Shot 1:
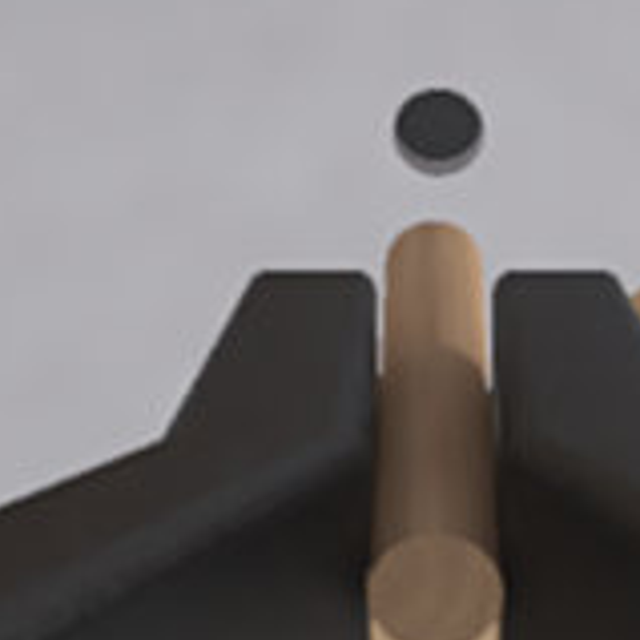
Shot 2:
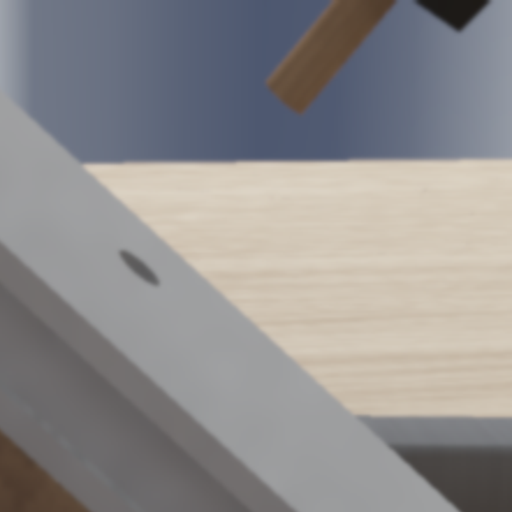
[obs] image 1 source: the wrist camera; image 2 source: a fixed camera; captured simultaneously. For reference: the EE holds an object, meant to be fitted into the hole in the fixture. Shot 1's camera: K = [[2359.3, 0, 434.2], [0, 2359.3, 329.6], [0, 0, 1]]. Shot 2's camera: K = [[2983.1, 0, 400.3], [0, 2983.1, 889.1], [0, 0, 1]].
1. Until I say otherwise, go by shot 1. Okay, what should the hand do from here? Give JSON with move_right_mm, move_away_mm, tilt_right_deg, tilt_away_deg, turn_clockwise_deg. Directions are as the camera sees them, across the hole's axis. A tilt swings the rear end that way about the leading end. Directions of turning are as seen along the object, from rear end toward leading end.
{"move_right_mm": 0.2, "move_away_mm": 0.0, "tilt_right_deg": 0, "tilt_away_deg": 0, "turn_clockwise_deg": 0}

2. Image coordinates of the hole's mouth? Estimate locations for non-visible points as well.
(438, 132)

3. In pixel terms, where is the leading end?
(433, 266)

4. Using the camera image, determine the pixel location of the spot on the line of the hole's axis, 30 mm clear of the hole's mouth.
(439, 336)

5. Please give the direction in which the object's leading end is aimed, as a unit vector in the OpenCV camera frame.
[0.00, -0.37, 0.93]

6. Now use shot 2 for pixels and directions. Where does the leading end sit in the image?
(284, 97)

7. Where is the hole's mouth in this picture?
(139, 267)

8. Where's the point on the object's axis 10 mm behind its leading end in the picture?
(354, 14)

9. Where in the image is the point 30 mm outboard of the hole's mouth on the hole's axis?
(343, 24)

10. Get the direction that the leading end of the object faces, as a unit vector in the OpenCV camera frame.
[-0.65, 0.67, 0.35]

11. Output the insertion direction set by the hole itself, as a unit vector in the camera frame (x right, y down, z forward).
[-0.65, 0.67, 0.35]

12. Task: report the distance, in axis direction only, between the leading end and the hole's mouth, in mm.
21.4 mm

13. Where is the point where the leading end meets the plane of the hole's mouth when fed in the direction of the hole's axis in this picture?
(140, 269)

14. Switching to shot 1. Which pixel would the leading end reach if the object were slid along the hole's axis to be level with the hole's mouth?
(433, 132)

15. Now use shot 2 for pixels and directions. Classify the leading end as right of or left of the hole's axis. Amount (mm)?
right, 0.2 mm
